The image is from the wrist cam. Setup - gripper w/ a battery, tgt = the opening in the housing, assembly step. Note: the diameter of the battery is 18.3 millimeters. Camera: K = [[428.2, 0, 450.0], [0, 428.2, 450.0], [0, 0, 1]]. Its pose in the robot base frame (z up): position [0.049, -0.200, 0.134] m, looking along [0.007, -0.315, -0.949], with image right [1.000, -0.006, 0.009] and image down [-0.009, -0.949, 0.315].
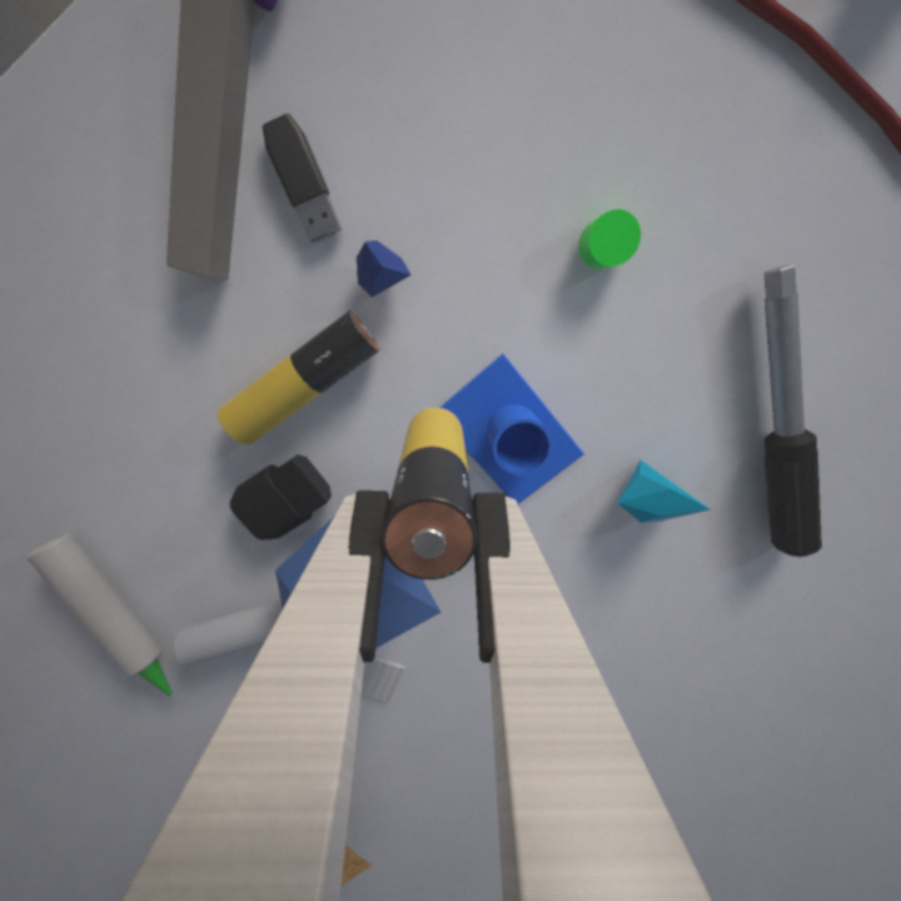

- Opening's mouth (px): (522, 447)
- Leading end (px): (435, 434)
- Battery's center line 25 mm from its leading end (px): (433, 462)
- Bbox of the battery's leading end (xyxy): [407, 407, 462, 459]
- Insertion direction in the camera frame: [-0.01, -0.32, 0.95]
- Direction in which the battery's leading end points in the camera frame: [-0.02, -0.35, 0.94]
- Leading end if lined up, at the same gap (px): (529, 459)
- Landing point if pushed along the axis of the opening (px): (435, 424)
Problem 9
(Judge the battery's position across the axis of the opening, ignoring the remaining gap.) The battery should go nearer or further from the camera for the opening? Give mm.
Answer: Further, 17 mm.
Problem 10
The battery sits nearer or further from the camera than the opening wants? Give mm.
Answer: Nearer, 17 mm.
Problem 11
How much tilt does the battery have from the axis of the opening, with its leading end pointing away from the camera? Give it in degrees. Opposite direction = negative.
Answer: -2.1
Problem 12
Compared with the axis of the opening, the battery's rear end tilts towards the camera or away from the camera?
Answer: Away
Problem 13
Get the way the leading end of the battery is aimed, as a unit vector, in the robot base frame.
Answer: [-0.01, 0.04, -1.00]
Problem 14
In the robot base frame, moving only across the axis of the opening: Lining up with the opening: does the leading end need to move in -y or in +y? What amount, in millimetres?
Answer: 9 mm -y
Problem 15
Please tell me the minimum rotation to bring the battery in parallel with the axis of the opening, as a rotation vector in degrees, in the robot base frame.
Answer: [-2, 0, 0]
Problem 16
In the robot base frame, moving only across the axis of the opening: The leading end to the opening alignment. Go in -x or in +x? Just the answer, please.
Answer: +x
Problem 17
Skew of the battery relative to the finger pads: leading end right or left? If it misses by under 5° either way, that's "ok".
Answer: ok
